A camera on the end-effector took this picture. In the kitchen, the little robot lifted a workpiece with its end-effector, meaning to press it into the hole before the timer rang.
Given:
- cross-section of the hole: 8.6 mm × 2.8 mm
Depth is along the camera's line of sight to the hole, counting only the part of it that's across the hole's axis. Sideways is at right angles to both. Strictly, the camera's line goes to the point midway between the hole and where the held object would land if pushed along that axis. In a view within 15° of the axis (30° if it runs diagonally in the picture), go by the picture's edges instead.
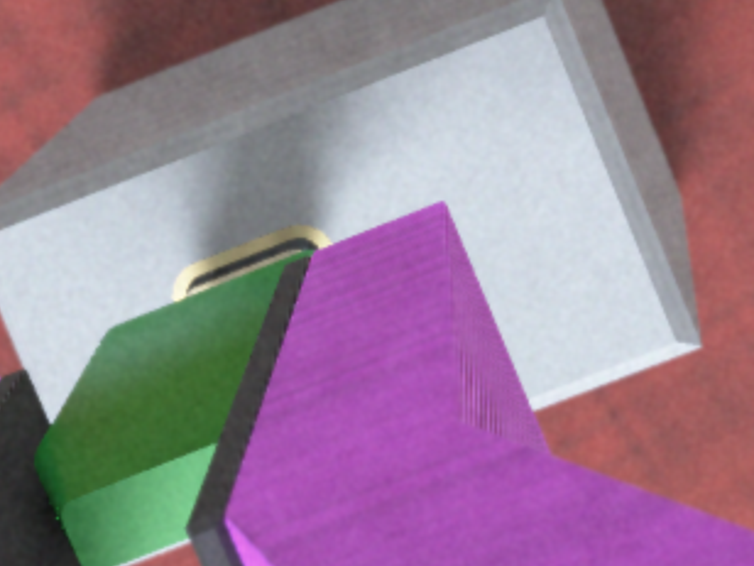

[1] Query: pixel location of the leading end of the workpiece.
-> (249, 287)

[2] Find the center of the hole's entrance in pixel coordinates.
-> (254, 278)

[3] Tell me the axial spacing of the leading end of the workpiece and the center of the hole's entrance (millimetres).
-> 1.7 mm

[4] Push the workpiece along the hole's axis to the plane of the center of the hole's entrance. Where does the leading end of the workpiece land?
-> (254, 278)

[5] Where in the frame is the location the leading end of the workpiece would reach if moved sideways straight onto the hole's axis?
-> (249, 288)

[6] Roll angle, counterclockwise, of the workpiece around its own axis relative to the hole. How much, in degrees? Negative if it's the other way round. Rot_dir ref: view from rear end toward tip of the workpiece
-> 0

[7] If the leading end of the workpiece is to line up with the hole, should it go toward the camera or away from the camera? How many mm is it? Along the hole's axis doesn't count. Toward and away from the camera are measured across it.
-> 0.0 mm

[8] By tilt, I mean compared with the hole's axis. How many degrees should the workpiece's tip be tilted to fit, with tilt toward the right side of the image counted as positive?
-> 2°

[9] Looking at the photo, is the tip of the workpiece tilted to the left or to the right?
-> To the left.
